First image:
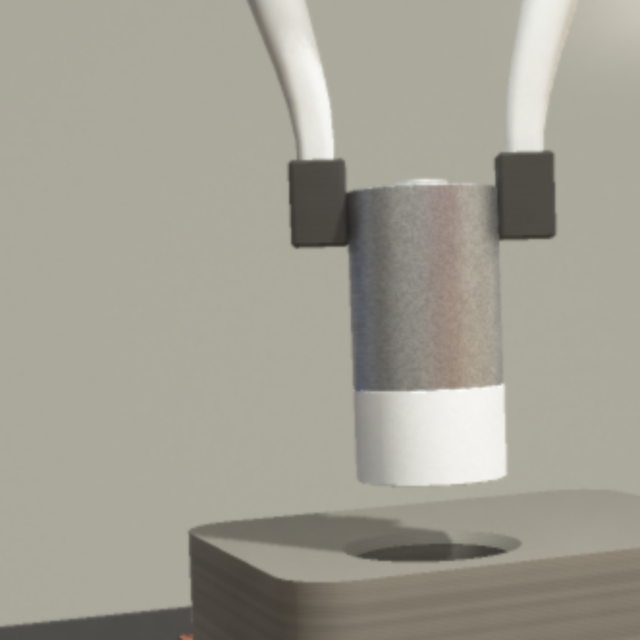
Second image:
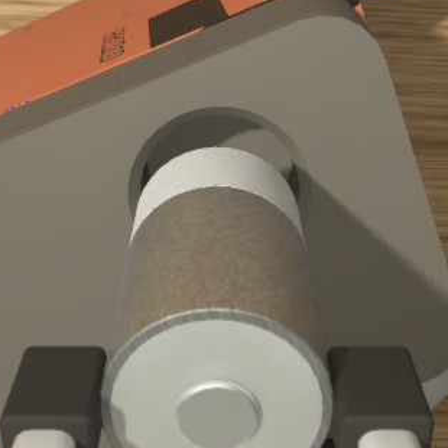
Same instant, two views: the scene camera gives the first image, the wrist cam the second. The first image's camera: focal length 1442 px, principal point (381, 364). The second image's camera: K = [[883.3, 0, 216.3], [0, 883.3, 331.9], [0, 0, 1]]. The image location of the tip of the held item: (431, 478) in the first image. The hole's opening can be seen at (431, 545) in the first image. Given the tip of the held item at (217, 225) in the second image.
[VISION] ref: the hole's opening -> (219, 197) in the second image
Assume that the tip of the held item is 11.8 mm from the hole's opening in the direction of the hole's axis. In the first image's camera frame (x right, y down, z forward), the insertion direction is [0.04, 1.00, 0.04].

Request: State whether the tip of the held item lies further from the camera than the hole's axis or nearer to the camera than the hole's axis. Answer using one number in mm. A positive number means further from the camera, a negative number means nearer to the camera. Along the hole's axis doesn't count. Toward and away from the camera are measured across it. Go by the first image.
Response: -0.2
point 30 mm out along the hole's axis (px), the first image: (425, 373)
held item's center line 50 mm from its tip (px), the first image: (421, 188)
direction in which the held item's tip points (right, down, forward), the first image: [0.04, 1.00, 0.04]
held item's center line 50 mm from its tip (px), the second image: (216, 412)
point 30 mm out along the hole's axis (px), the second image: (220, 279)
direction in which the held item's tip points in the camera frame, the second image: [0.00, -0.52, 0.86]
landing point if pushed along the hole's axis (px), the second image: (217, 196)
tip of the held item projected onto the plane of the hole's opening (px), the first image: (434, 545)
